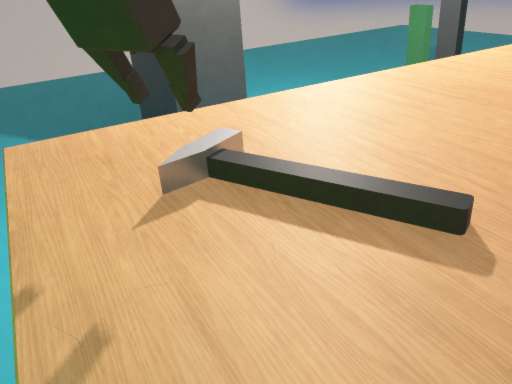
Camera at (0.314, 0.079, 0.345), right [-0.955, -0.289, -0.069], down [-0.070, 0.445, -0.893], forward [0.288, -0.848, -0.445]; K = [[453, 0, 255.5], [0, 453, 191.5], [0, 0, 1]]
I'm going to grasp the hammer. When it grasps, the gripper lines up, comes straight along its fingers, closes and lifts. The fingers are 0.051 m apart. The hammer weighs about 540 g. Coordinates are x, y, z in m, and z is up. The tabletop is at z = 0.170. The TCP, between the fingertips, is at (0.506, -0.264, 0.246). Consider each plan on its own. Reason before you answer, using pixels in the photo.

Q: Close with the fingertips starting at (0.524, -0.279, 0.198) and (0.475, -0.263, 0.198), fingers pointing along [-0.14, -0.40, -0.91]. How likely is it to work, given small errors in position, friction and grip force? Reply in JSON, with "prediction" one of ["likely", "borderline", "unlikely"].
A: Open fingertips: (164, 146) and (204, 155)
Their height above the table: 0.028 m
Way in: clear.
The fingers overlap it by 0.002 m from their tips.
They meet a corner or a slope.
That's too steep for friction to hold.
Answer: {"prediction": "unlikely"}

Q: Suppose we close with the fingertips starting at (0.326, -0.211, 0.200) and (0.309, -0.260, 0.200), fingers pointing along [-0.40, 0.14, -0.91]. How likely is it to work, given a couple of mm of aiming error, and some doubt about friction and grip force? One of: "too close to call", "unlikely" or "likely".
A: Open fingertips: (375, 191) and (401, 164)
Their height above the table: 0.030 m
Way in: clear.
Between the pads: nothing. They close 0.008 m short of it.
Answer: unlikely

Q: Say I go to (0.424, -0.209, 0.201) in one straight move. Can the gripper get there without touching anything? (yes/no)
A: Path of the gripper's tip: (165, 101) to (239, 182)
Height above the table: 0.076 m to 0.031 m
Nothing is in the way.
Answer: yes
